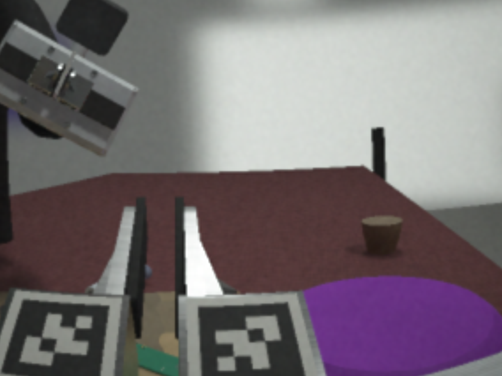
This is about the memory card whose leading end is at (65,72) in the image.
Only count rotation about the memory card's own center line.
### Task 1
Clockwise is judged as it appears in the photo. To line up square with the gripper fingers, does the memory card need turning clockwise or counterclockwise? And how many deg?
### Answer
clockwise, 4.7°
